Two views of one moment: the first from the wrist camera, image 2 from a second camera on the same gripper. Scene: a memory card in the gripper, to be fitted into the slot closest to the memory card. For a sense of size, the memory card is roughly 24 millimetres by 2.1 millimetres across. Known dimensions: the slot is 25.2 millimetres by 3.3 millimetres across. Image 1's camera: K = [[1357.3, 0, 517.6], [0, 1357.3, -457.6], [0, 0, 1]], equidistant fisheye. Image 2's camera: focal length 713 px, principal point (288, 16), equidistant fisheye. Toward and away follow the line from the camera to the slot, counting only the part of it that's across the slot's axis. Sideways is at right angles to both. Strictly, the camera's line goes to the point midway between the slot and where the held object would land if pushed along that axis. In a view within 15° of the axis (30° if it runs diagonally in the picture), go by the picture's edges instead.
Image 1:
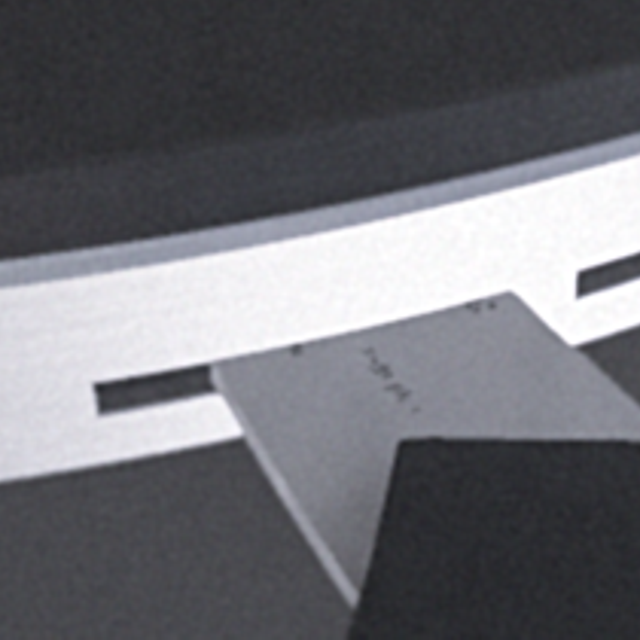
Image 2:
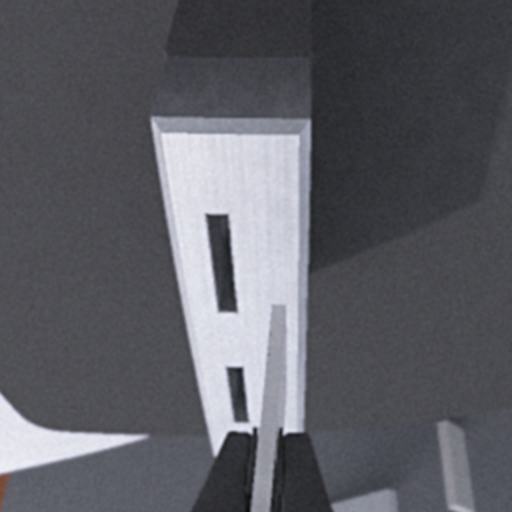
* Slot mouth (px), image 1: (246, 371)
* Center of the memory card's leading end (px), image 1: (366, 334)
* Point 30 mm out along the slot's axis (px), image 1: (411, 600)
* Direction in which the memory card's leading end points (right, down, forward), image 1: [-0.50, -0.06, 0.87]
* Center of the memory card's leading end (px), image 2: (280, 347)
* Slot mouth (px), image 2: (223, 267)
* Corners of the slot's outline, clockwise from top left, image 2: (206, 214), (228, 214), (237, 313), (218, 312)
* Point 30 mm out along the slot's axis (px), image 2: (206, 438)
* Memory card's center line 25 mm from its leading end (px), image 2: (267, 496)
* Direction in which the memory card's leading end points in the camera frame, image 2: [0.06, -0.51, 0.86]
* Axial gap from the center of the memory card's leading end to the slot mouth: 11.2 mm
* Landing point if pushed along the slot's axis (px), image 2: (281, 291)
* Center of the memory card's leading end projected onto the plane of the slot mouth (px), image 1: (309, 265)
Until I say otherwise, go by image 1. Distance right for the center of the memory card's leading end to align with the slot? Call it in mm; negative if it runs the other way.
-9.4
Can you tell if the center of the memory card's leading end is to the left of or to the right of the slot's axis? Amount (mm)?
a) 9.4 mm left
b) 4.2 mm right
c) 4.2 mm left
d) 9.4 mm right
d
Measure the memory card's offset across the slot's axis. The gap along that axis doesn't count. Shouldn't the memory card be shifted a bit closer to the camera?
No
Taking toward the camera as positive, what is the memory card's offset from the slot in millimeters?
5.6 mm
